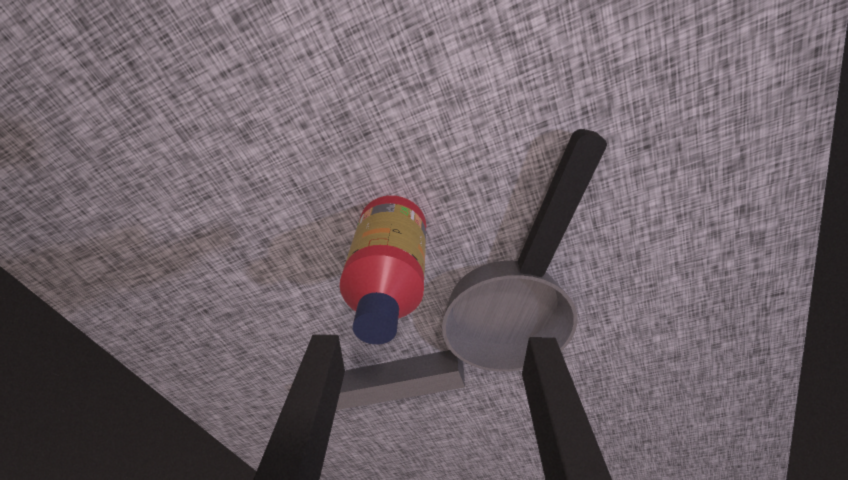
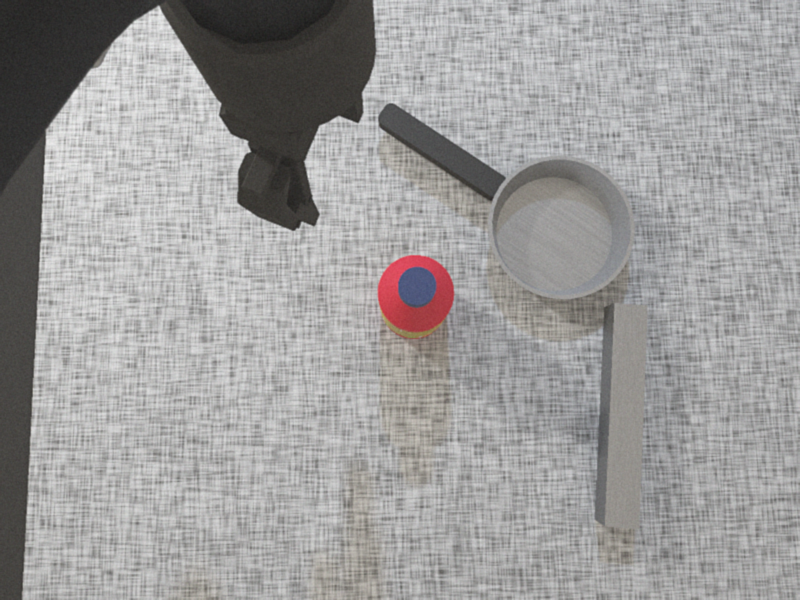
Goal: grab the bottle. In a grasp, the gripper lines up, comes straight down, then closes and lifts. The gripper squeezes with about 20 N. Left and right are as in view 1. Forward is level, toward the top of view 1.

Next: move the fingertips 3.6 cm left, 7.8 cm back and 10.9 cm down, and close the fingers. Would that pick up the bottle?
Yes

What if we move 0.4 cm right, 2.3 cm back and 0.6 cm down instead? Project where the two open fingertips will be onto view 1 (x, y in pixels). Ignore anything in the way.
(361, 381) and (522, 384)

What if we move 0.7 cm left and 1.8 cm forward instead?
(311, 314) and (509, 316)
